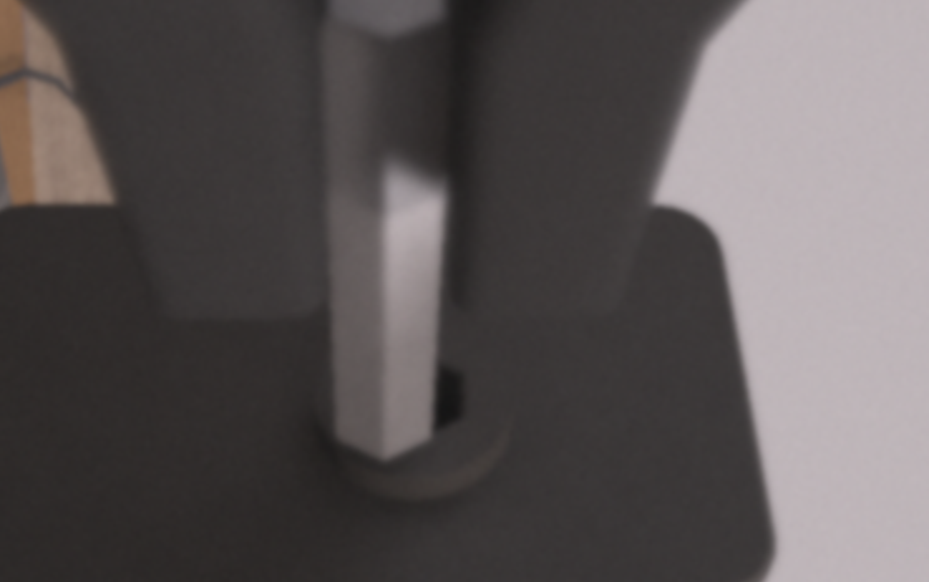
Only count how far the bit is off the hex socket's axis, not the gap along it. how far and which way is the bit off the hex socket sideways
2 mm left
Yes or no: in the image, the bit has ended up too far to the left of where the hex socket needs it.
Yes
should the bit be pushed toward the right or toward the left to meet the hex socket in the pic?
toward the right
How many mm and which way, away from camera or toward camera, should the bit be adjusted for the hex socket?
3 mm away from the camera.
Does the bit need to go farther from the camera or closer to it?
Farther from the camera, by 3 mm.
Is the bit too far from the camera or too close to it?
Too close to the camera, by 3 mm.
